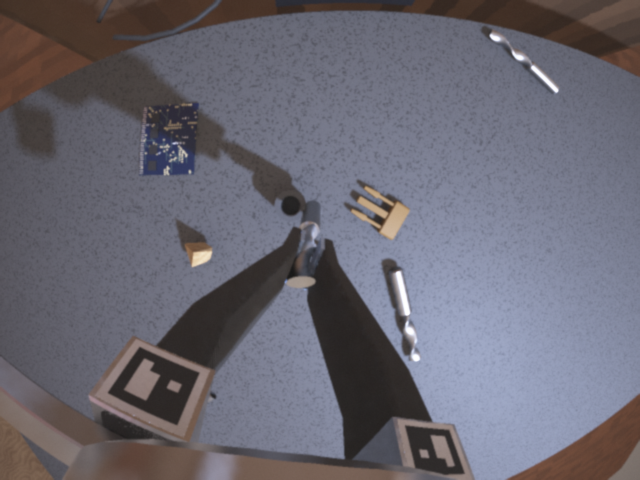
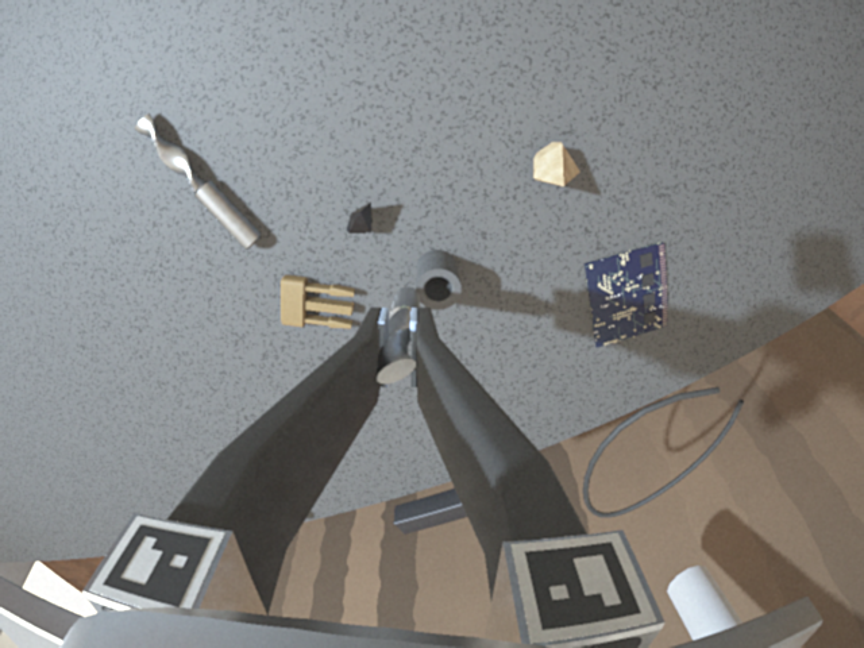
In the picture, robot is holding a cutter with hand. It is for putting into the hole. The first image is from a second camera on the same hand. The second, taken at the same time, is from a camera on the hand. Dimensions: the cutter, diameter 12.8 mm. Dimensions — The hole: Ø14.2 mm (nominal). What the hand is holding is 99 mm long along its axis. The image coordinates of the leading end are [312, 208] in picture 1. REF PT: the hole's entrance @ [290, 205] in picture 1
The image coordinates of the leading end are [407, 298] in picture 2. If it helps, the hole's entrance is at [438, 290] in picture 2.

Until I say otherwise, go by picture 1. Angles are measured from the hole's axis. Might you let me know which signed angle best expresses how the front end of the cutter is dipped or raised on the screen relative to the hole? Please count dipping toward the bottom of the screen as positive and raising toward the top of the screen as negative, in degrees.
-14°

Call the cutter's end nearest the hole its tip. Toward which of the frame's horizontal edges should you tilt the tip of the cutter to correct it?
Toward the bottom edge

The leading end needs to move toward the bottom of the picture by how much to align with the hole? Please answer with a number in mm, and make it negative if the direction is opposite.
-1.9

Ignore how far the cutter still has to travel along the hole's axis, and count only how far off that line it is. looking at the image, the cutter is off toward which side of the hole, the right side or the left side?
the right side

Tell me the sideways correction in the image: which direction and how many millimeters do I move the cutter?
Left, 16.2 mm

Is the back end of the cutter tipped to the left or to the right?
left

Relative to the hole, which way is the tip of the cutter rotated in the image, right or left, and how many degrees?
Right, 6 degrees
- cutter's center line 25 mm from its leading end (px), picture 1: [310, 220]
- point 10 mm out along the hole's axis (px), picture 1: [290, 206]
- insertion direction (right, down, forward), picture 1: [-0.07, -0.18, 0.98]
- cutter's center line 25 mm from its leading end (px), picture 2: [405, 310]
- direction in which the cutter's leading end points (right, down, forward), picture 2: [0.00, -0.26, 0.97]
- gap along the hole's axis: 1.4 mm
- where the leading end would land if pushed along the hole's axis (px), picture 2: [407, 297]
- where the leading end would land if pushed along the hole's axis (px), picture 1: [312, 208]
